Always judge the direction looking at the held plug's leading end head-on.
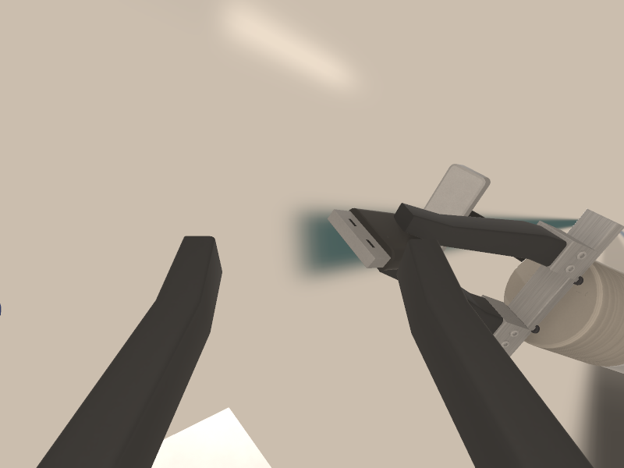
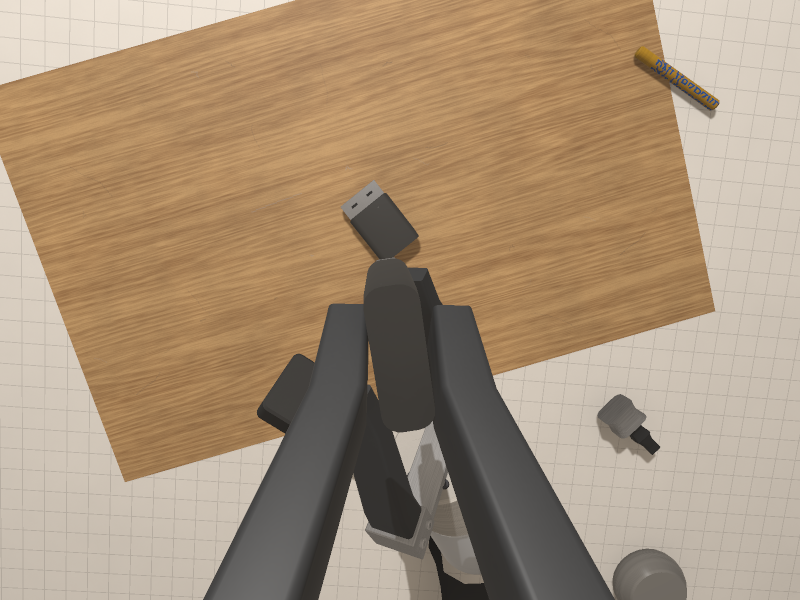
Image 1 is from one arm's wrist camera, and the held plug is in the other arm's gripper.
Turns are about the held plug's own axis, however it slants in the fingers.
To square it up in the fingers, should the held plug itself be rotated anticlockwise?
Yes
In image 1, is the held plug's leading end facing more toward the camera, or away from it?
Toward
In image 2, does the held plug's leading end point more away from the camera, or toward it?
Away
